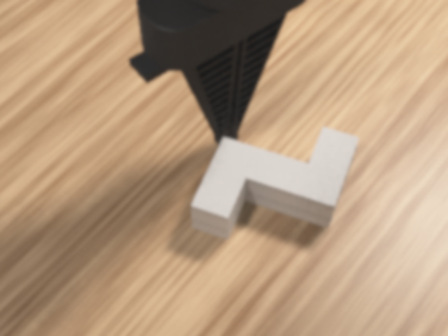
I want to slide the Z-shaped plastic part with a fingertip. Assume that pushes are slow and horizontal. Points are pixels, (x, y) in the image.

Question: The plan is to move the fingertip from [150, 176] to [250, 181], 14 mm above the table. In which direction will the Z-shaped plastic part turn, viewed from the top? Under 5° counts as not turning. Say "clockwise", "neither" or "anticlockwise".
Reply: neither
